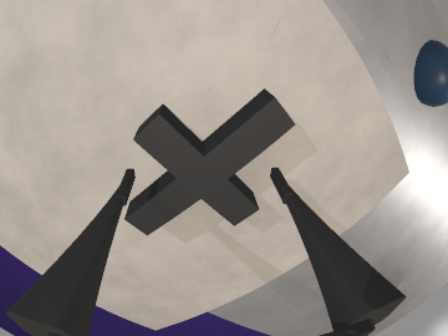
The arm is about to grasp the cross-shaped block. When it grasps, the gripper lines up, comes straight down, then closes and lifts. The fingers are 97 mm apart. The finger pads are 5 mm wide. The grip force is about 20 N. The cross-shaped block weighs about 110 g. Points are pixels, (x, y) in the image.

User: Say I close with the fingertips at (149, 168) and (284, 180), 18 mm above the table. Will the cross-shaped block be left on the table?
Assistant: No.
